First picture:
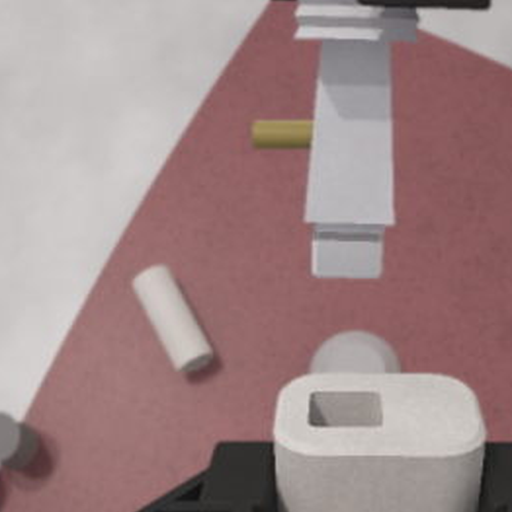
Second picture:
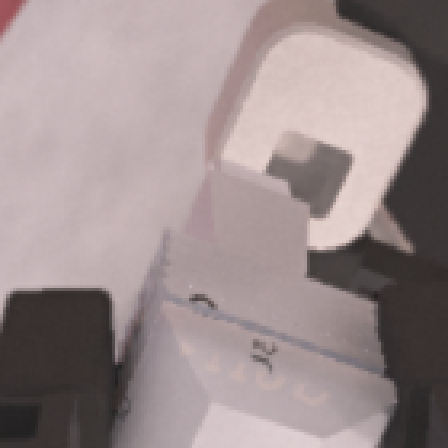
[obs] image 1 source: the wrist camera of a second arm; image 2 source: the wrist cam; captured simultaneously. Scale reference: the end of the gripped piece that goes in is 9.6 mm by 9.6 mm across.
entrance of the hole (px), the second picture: x=305, y=175
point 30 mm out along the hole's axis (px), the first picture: x=346, y=203
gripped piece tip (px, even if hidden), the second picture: x=239, y=203
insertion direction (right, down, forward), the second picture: [-0.02, -0.55, 0.84]
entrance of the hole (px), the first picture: x=345, y=408
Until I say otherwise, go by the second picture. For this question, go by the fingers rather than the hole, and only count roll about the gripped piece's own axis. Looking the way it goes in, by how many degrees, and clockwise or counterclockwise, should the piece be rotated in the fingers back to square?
It should be rotated 21.9° counterclockwise back to square.
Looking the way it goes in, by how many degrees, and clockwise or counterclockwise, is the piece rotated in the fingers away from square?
It's rotated 21.9° clockwise away from square.
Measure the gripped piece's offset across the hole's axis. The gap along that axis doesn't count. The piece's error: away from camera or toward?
Toward the camera.
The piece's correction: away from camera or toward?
Away from the camera.
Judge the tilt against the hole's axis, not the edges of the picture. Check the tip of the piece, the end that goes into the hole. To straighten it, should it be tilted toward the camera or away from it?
Toward the camera
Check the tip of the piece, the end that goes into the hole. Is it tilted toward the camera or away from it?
Away from it
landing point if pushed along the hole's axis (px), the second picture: x=233, y=148
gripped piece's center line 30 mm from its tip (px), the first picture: x=354, y=59
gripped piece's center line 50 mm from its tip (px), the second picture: x=249, y=419
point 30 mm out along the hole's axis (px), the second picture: x=326, y=279
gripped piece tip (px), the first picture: x=346, y=268
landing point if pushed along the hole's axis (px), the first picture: x=346, y=376
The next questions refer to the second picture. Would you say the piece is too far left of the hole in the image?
Yes
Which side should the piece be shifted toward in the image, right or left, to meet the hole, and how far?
Right, 8.7 mm
